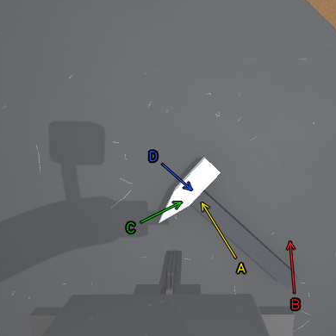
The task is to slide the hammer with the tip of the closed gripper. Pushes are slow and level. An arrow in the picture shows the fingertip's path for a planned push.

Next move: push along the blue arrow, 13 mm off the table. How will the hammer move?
It slides along with almost no turn.
